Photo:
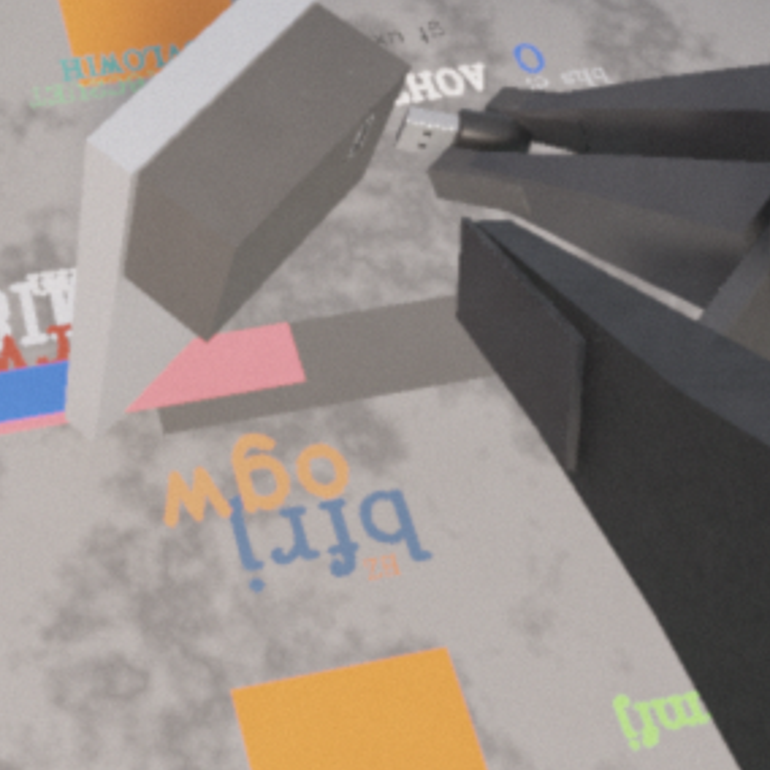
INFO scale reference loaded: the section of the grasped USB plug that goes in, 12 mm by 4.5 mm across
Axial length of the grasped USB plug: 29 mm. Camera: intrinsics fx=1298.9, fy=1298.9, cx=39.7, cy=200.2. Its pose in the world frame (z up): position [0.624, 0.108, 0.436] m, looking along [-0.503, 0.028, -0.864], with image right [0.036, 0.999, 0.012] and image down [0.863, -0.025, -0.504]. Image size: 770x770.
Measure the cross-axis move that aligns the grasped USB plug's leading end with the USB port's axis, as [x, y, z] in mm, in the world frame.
[0.3, -0.3, -12.3]
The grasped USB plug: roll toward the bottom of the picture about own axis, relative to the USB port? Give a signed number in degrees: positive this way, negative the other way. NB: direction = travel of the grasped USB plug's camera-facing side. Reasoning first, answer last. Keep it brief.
Across its tip, its midline runs from [400, 135] to [402, 119]
Matched to the USB port, that would run from [400, 135] to [402, 119]
So it's rolled about 0°
Final answer: 0
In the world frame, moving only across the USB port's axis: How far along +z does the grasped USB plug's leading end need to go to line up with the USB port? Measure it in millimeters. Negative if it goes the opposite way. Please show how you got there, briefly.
Move toward the bottom of the picture ≈ 7.4 mm, along [0.58, -0.58, -0.58]
Move to the far side ≈ 9.8 mm, along [-0.41, 0.41, -0.82]
z: 7.4 × -0.58 + 9.8 × -0.82 = -12.3 mm
Final answer: -12.3
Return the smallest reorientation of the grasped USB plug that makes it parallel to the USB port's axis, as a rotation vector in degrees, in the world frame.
[0, 0, -30]
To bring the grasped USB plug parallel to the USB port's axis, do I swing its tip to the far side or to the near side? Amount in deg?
far side, 18°
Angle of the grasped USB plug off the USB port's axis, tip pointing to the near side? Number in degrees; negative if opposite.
18
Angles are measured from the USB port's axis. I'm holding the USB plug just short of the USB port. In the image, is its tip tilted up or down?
Down
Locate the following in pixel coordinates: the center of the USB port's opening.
[361, 137]
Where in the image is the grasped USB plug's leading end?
[401, 127]
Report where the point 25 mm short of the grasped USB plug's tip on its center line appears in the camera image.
[506, 147]
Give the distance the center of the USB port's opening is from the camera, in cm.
33.5 cm
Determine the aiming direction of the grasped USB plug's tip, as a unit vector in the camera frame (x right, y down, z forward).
[-0.98, -0.19, 0.10]
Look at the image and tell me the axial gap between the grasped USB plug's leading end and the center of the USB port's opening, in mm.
8.2 mm
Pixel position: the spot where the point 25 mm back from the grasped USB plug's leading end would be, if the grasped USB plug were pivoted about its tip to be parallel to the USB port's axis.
[490, 188]
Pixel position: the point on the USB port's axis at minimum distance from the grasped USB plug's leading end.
[387, 156]
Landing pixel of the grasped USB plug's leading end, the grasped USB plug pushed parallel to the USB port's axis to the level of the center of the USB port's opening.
[373, 108]
